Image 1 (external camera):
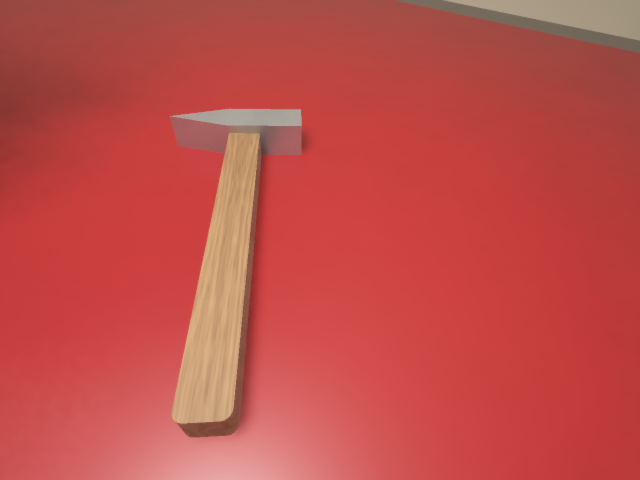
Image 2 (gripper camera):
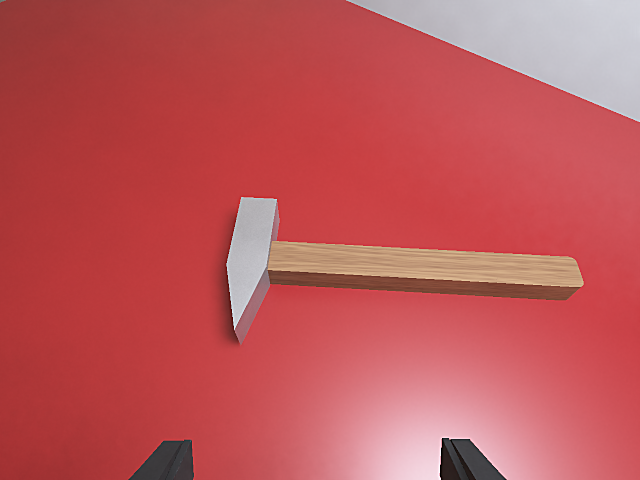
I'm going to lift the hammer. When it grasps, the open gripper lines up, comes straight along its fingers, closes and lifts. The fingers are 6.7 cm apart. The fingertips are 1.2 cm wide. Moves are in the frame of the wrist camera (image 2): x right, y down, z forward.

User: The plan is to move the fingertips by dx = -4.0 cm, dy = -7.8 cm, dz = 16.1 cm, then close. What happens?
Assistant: It's held firmly, and lifts cleanly.

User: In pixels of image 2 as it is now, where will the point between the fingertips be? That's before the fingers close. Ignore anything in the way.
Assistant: (257, 210)

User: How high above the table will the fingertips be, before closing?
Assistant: 2.1 cm
